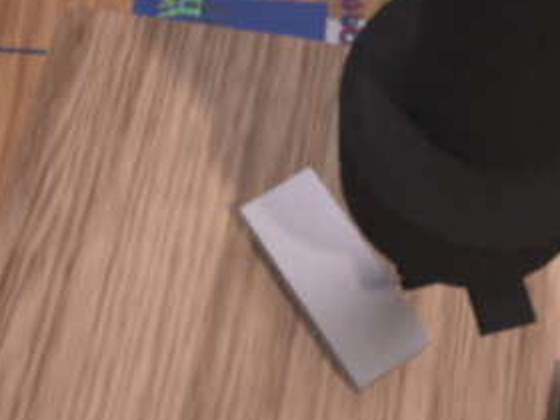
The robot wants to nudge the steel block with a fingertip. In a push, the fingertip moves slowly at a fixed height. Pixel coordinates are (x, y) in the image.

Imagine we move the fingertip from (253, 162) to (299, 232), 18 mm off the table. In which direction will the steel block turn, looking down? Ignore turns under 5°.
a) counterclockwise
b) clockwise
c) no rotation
c
